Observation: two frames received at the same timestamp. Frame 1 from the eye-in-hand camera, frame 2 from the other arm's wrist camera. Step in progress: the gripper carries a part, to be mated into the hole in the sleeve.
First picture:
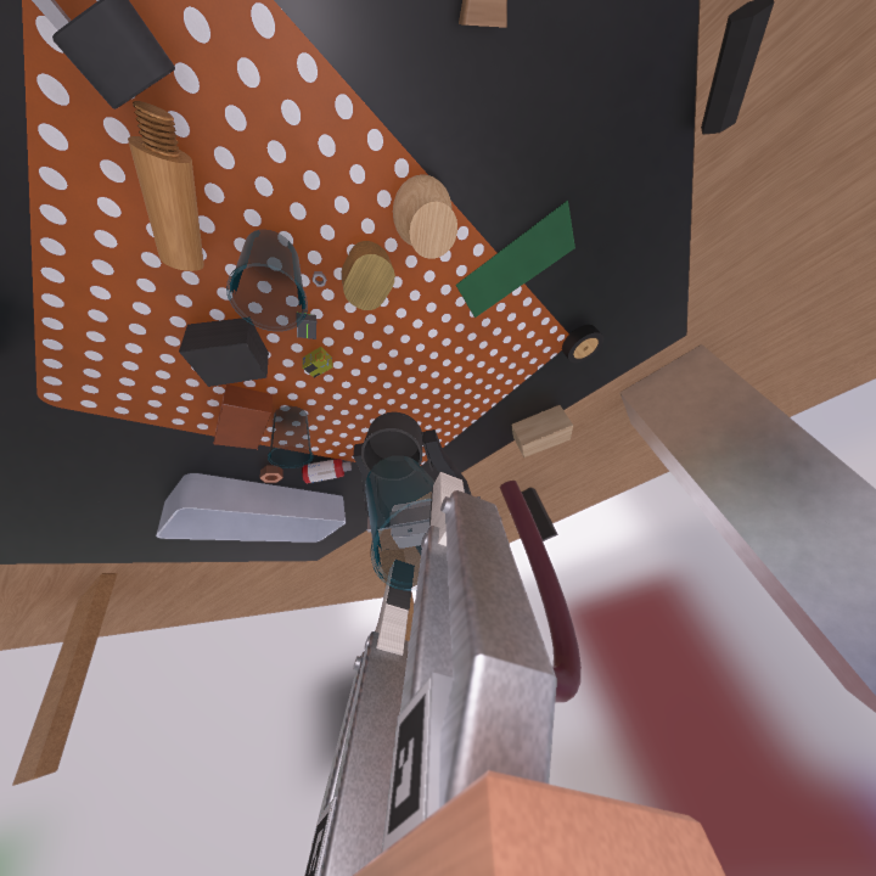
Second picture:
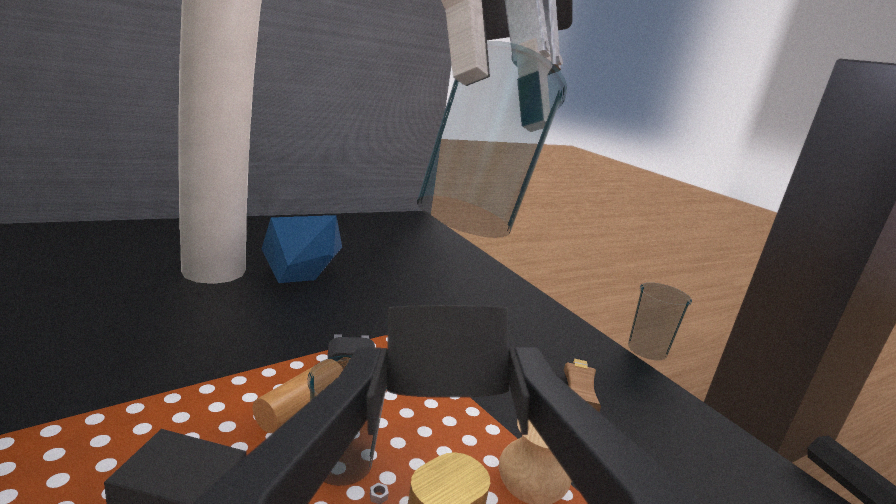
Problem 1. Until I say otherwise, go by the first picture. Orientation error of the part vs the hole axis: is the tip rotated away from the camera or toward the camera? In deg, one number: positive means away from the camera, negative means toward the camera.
12
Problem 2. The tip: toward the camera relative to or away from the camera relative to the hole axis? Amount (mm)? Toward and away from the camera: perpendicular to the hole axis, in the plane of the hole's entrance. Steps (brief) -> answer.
The first picture: tip at [396, 483], hole at [391, 456]
The second picture: tip at [463, 217], hole at [448, 307]
Let g be the gap along the axis, d the offset away from the first picture's camera, and s the offset to the right in the first picture
s ≈ 5.5 mm
In the first picture it looks 16.1 mm out along the axis: 0.52 g + 0.85 d - 0.02 s = 16.1
In the second picture it looks 33.6 mm out along the axis: 1.0 g + 0.04 d + 0.02 s = 33.6
Solving: g = 33.5 mm, d = -1.5 mm
So: Toward, 1.5 mm
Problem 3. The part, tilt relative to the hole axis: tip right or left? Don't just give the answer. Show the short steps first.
Tip at [396, 483]
50 mm back along its center line: [418, 531]
If it were straight, that would be at [386, 548]
The difference has a component of 28.3 px right
At about 2.17 px/mm, that's 28.3 / 2.17 = 13.0 mm
Its rear end leans asin(13.0 / 50) = 15° that way, so its tip points left
So: Left
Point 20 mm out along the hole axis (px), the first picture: [388, 471]
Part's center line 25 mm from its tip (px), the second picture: [483, 159]
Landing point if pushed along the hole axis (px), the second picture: [463, 307]
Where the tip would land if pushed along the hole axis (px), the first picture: [400, 455]
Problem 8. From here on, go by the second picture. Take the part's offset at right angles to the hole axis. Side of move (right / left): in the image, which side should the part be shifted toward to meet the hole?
Left
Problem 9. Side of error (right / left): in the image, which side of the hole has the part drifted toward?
Right
